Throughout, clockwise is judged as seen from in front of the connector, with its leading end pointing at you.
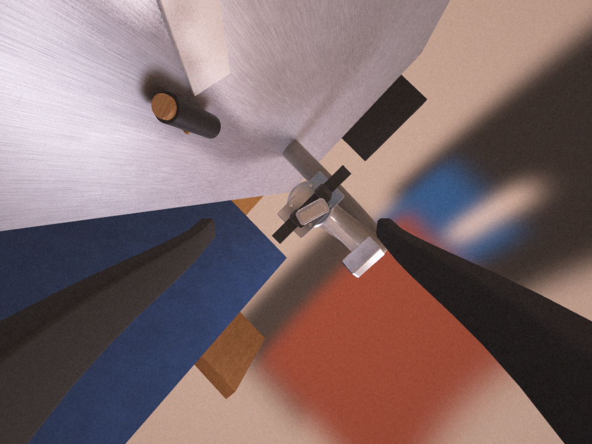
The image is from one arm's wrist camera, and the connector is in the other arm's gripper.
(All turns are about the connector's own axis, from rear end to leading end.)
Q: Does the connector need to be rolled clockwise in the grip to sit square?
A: no
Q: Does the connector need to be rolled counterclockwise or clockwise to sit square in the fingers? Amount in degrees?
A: counterclockwise, 16°
